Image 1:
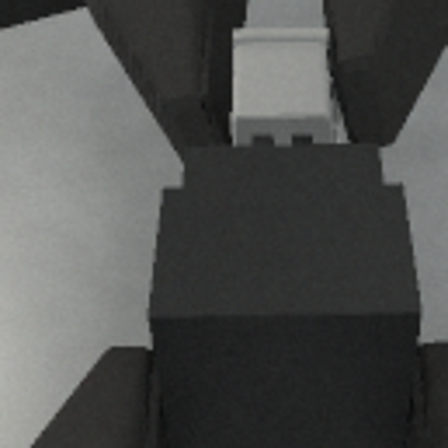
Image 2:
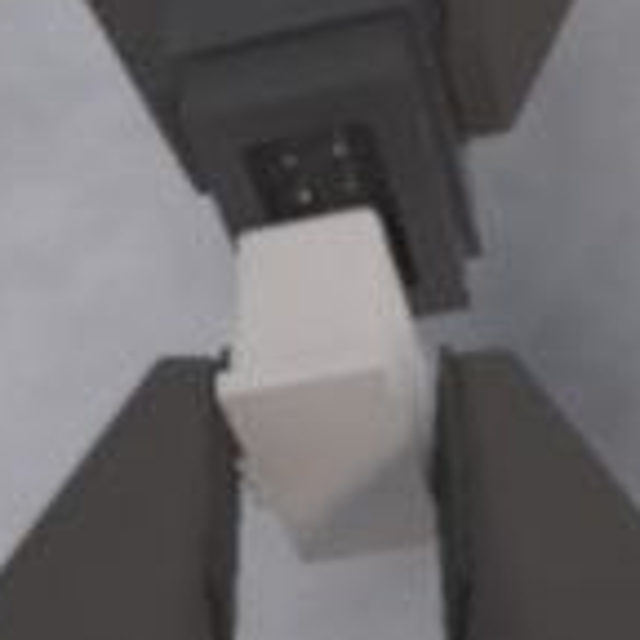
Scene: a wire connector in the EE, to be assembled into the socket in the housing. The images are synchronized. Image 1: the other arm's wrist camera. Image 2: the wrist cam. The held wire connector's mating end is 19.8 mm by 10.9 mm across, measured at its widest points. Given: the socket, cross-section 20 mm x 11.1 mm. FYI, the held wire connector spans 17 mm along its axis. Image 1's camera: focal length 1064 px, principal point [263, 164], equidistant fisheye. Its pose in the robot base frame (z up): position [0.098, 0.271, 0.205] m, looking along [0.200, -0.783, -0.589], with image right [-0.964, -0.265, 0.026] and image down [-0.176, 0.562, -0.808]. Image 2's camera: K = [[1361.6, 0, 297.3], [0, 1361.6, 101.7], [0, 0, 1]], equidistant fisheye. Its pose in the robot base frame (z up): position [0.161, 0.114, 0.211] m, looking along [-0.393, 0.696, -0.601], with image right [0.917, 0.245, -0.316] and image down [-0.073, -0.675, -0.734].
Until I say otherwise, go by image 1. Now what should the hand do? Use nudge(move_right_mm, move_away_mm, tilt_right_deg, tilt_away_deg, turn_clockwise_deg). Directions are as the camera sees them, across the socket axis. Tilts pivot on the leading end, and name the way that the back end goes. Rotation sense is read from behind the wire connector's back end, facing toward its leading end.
nudge(0.0, 0.0, 0, 0, 0)
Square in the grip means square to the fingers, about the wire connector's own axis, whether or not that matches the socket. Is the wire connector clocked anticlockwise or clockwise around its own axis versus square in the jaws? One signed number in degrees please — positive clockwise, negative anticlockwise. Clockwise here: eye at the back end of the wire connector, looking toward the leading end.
-14
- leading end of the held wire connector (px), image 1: [283, 188]
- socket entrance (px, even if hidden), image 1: [283, 250]
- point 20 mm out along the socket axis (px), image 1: [282, 136]
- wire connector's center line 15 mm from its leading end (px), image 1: [281, 110]
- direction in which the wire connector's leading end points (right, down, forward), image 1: [0.00, 0.62, -0.79]
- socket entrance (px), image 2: [334, 221]
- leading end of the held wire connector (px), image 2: [336, 307]
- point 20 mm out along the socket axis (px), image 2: [337, 400]
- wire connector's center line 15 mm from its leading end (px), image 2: [339, 454]
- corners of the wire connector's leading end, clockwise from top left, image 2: [234, 232], [373, 204], [428, 373], [303, 395]
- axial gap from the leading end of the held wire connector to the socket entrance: 10.2 mm
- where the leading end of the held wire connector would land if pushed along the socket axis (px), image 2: [334, 221]
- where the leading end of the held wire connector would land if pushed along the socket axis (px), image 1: [283, 250]
